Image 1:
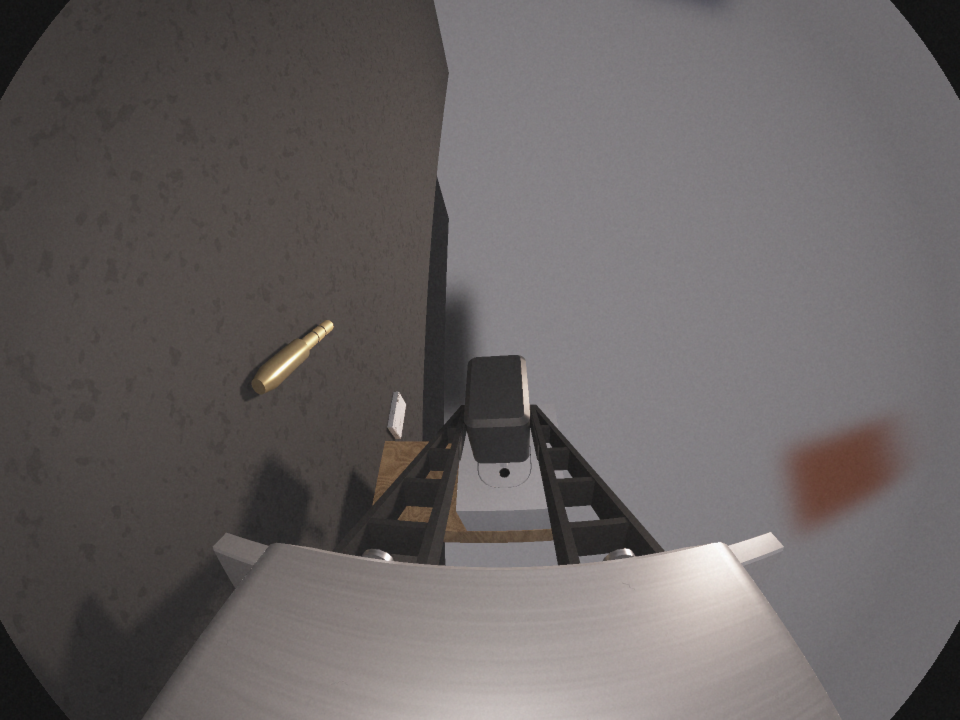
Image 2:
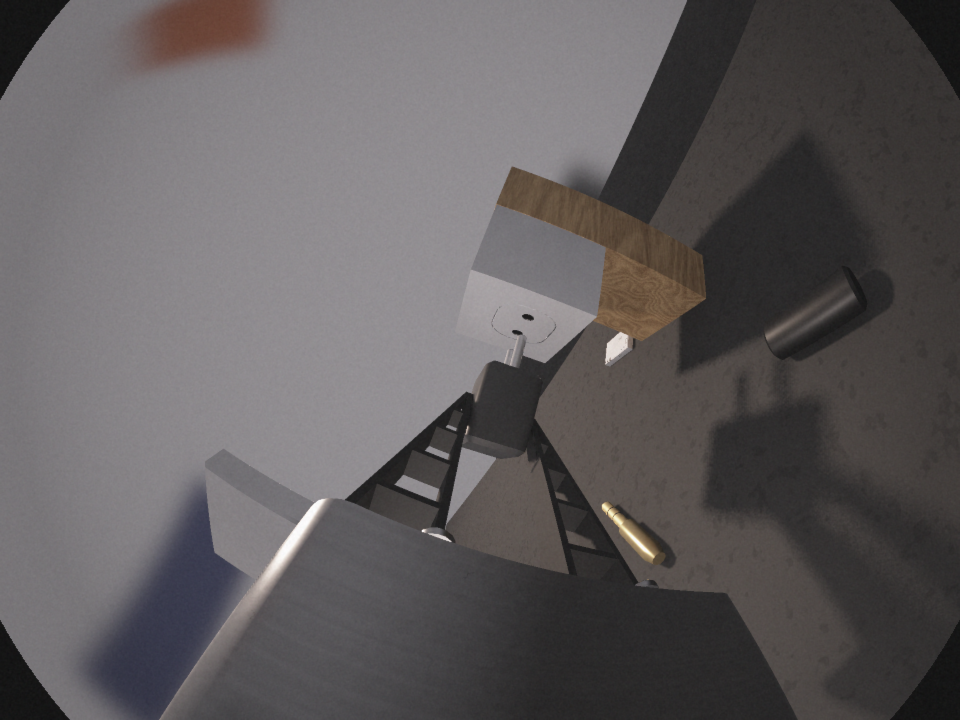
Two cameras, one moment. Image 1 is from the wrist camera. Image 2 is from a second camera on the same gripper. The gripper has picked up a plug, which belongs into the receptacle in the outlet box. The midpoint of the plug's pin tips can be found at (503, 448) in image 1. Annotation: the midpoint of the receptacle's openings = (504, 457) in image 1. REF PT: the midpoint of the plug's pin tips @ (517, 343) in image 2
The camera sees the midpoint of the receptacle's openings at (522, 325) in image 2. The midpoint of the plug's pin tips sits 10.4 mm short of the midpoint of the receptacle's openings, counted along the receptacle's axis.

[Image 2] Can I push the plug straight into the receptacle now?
Yes. It's lined up and straight, so push it straight in.
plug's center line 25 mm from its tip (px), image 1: (500, 422)
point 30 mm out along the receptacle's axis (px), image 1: (501, 428)
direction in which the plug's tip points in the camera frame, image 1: [0.11, 0.69, 0.72]
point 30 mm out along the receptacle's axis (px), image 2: (506, 381)
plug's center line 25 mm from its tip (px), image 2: (503, 392)
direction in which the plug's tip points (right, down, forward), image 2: [0.28, -0.90, 0.34]
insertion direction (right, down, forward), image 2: [0.28, -0.90, 0.34]
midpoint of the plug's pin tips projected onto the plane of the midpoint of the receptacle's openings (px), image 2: (522, 325)
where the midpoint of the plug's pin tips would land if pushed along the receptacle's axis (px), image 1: (504, 457)
